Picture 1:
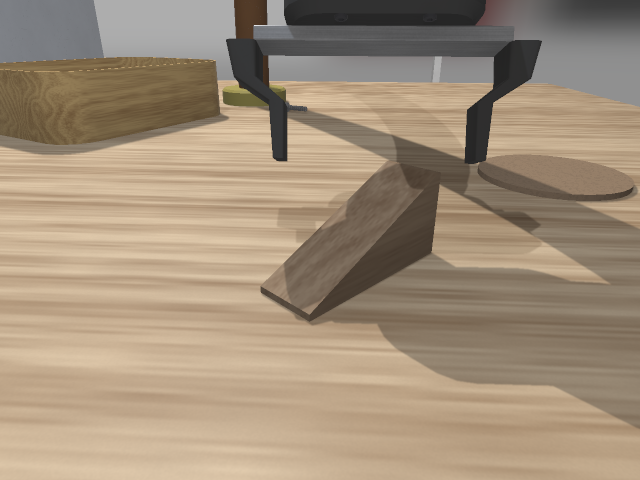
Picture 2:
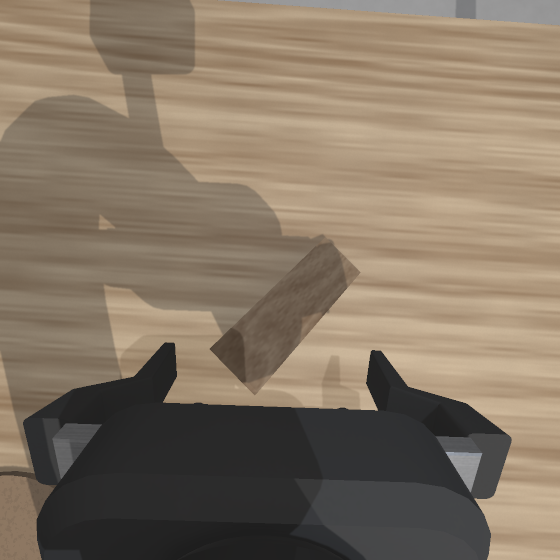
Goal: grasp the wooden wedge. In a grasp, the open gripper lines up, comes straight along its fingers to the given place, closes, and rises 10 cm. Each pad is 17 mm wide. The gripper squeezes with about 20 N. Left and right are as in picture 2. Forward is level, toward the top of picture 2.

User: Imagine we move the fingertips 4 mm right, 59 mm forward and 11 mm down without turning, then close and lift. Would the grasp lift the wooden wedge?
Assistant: No.
